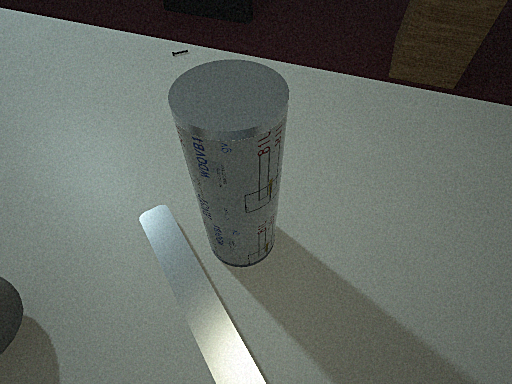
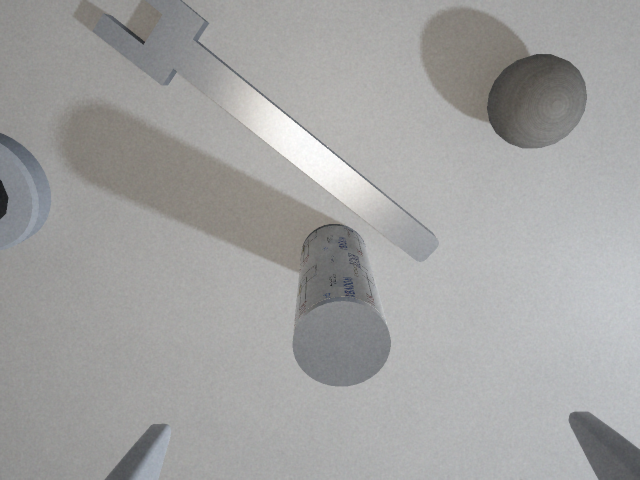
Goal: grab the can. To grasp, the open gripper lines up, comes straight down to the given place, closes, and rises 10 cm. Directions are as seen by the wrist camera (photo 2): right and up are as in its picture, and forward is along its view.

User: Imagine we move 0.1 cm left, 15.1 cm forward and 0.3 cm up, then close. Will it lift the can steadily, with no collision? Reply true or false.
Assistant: true

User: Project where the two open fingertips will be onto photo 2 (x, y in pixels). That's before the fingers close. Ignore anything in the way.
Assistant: [251, 319] and [428, 314]

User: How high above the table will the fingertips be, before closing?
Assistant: 11.1 cm
